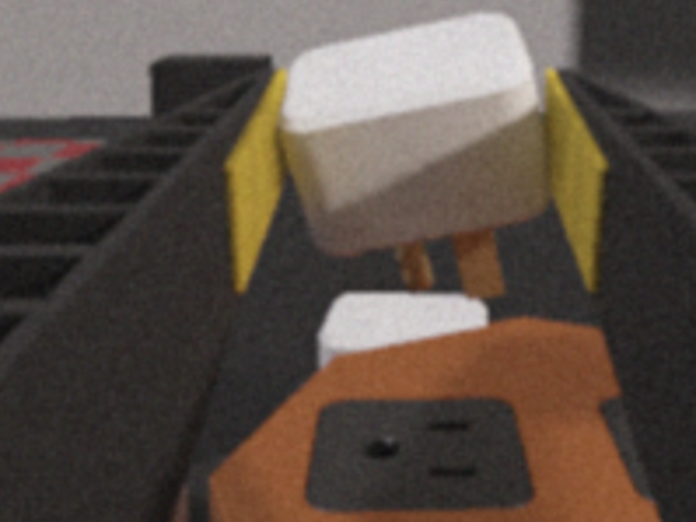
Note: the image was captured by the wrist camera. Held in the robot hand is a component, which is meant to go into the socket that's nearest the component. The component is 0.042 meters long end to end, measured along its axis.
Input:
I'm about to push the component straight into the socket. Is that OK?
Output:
Not yet. Tilt the component's rear end 12 deg right and 17 deg away from the camera, pivoting on its tip. Move the component 6 mm left and 14 mm towards the camera. Then guide it straight in.
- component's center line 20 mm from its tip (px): x=429, y=181
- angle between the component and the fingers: 82 deg
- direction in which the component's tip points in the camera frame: [0.21, 0.89, 0.40]
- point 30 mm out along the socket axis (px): x=417, y=267
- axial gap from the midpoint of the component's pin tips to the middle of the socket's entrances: 23 mm
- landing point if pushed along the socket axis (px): x=452, y=401
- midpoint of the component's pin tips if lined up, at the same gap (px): x=417, y=312
